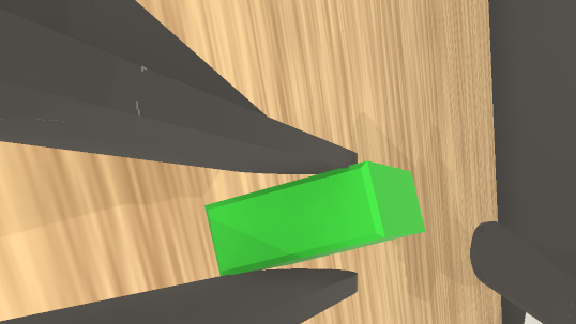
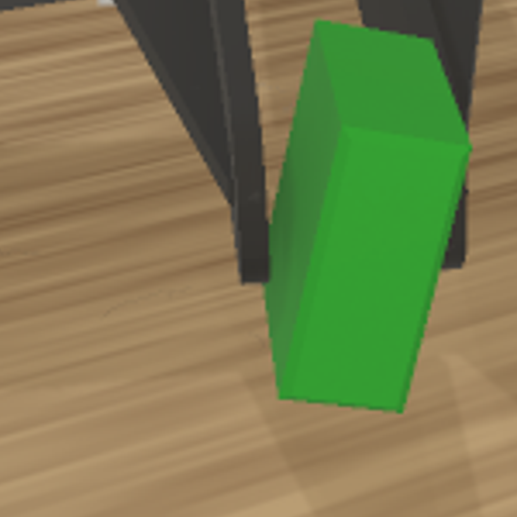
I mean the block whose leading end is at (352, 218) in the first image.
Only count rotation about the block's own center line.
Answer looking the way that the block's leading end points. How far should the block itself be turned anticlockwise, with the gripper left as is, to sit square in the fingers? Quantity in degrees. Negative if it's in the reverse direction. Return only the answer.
-14
